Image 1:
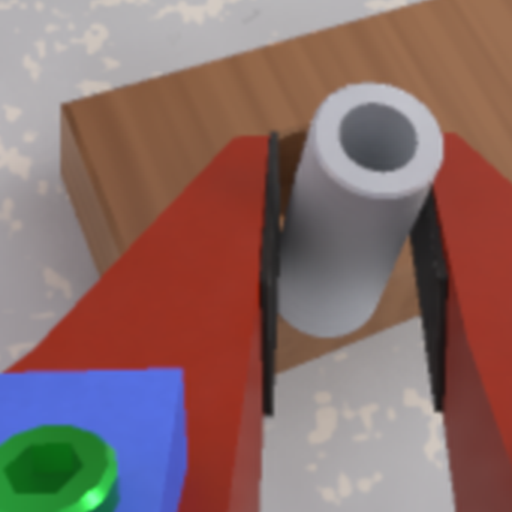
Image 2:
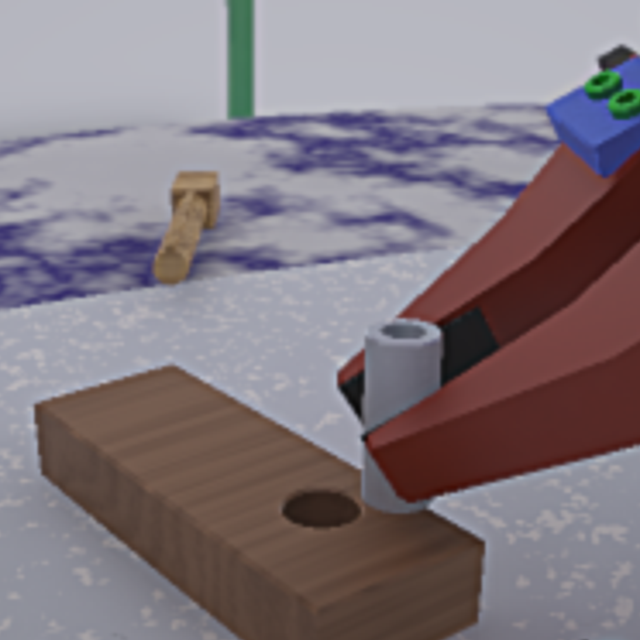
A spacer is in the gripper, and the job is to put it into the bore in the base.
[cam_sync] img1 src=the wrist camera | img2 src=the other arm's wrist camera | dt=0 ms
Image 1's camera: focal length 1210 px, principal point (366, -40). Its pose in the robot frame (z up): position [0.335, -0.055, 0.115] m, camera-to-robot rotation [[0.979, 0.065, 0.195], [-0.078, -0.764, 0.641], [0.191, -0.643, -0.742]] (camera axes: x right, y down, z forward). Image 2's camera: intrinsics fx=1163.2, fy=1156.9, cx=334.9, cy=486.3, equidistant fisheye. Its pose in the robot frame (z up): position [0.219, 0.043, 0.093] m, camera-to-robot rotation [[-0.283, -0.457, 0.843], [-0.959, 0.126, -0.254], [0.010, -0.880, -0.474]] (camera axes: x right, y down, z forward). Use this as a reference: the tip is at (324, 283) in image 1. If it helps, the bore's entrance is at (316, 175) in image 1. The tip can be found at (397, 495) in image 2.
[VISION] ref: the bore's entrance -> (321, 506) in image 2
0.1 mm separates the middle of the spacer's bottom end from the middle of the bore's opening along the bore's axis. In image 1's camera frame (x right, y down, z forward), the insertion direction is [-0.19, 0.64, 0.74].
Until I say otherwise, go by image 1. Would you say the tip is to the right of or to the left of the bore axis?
Right

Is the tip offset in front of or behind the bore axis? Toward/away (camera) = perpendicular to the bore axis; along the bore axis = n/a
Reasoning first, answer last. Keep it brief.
Image 1: tip at (324, 283), bore at (316, 175)
Image 2: tip at (397, 495), bore at (321, 506)
Let g be the gap along the axis, d the offset away from image 1's camera, and s the offset to the right in image 1
s ≈ 3.9 mm
In image 1 it looks -8.9 mm out along the axis: 0.53 g + 0.85 d - 0.03 s = -8.9
In image 2 it looks 1.7 mm out along the axis: 0.87 g + 0.03 d + 0.49 s = 1.7
Solving: g = 0.1 mm, d = -10.4 mm
So: In front

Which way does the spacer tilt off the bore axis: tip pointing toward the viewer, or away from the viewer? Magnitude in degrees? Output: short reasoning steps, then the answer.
If it were straight, the spacer would be seen about 27° from end-on
It's seen about 27° from end-on
Its back end leans 27 - 27 = 0°
So: 0 deg

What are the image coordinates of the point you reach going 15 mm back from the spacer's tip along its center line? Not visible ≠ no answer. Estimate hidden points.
(354, 200)

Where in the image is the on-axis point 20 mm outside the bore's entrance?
(354, 54)

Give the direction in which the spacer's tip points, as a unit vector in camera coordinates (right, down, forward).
[-0.19, 0.64, 0.74]

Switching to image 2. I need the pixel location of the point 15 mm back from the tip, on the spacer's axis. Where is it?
(401, 398)

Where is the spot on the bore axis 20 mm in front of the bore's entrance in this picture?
(322, 373)

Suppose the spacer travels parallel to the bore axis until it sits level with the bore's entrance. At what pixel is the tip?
(397, 496)

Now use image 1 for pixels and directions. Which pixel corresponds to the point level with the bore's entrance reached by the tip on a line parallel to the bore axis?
(323, 283)

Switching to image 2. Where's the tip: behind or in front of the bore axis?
Behind

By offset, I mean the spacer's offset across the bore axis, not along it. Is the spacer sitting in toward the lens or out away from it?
out
